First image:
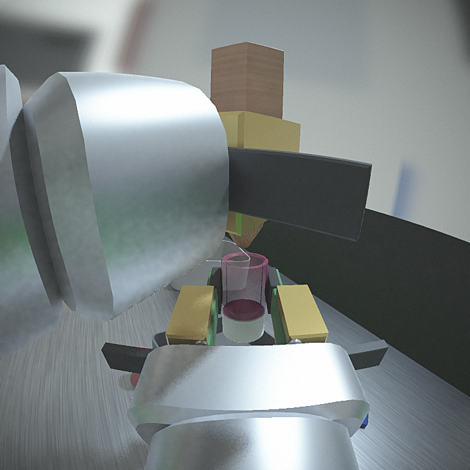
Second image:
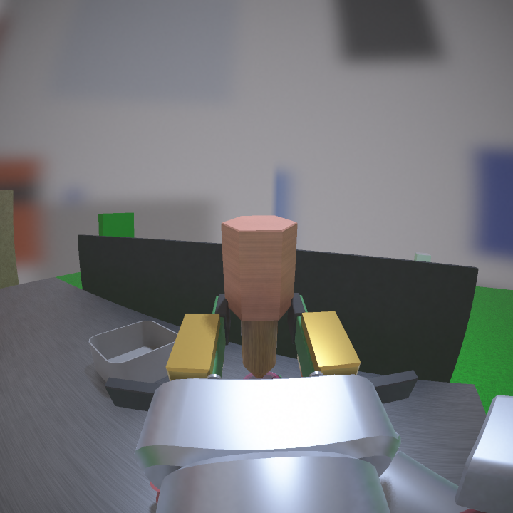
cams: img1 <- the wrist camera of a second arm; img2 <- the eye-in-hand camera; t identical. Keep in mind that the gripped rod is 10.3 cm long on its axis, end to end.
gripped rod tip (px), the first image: (242, 245)
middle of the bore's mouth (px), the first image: (244, 259)
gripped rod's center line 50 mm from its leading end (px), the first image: (245, 155)
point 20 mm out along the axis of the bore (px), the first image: (245, 226)
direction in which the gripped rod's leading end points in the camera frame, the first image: [-0.02, 0.91, 0.41]
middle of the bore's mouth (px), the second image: (260, 382)
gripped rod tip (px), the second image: (259, 374)
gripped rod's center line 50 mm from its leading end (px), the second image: (259, 314)
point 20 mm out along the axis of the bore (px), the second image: (257, 360)
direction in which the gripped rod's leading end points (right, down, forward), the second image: [0.00, 0.93, 0.37]
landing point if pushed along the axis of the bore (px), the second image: (260, 384)
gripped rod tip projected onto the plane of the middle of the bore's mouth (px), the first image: (242, 260)

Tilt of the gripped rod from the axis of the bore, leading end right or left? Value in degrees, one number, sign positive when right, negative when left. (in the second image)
-5

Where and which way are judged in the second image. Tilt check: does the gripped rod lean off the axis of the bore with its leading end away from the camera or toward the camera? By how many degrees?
away, 8°

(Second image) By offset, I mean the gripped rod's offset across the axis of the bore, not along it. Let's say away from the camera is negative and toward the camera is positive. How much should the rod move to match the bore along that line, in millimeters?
-2 mm

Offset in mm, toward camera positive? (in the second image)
2 mm

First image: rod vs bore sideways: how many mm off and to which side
1 mm, left

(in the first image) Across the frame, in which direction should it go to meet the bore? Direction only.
right
